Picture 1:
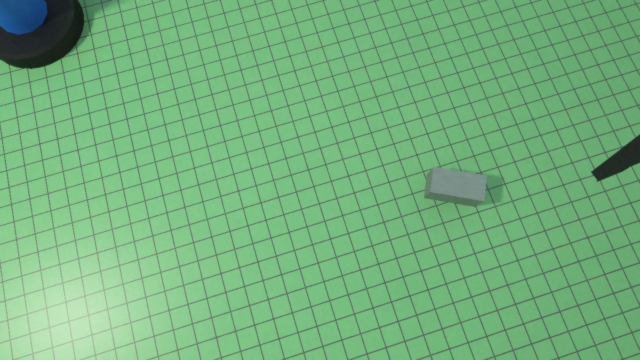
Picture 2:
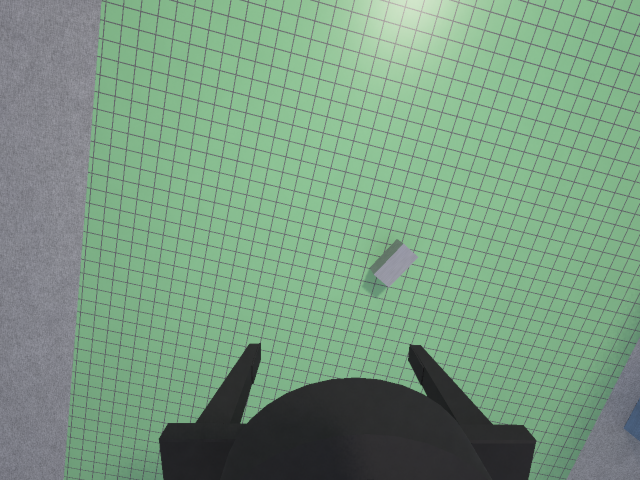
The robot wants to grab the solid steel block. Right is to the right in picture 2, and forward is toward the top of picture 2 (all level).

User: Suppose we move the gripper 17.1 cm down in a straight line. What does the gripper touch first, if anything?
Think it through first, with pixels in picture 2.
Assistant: Path of the gripper's tip: (335, 351) to (324, 255)
Height above the table: 18.3 cm to 1.2 cm
Nothing is in the way.
Answer: Nothing
